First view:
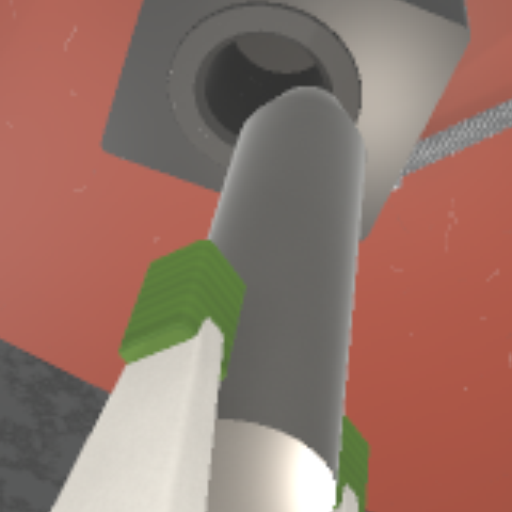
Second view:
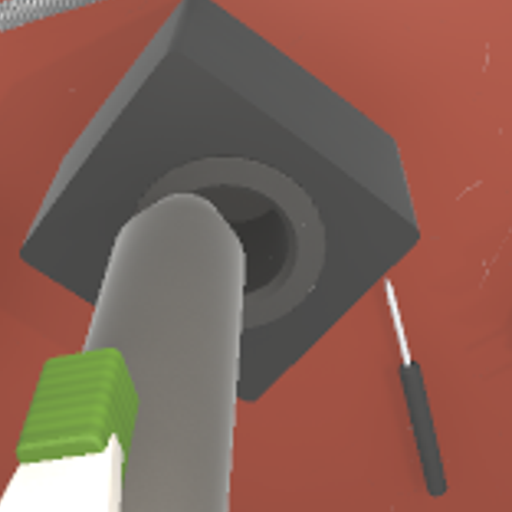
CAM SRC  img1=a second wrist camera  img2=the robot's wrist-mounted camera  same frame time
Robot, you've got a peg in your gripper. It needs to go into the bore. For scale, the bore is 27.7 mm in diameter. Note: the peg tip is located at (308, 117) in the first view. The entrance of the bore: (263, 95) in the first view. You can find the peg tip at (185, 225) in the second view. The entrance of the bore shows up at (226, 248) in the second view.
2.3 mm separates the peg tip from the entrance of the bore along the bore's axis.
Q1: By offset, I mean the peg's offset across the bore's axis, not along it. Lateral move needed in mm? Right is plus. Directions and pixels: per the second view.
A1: 10 mm
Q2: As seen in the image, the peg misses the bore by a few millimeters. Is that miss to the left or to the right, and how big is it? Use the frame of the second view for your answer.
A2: To the left, 10 mm
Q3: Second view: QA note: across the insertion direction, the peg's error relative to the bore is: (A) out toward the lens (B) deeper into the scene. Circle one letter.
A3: A
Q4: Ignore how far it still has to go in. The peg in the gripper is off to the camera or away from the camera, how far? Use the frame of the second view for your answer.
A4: To the camera, 6 mm.
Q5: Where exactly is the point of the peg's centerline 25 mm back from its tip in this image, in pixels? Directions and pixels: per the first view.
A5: (296, 176)
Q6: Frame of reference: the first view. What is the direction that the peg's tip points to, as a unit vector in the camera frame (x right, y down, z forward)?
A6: [0.08, -0.62, 0.78]
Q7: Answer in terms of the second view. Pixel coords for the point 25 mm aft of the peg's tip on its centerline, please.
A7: (174, 285)
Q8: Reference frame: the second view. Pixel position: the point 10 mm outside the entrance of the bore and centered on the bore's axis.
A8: (224, 271)
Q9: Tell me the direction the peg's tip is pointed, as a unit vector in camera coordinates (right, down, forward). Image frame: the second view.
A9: [0.08, -0.62, 0.78]
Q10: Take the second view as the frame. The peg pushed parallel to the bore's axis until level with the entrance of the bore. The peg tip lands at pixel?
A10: (186, 220)
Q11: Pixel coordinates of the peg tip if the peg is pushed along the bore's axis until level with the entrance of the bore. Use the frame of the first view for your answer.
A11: (309, 112)
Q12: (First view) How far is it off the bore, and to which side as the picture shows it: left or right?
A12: 11 mm to the right
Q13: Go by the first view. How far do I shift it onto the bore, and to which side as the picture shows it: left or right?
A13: 11 mm to the left
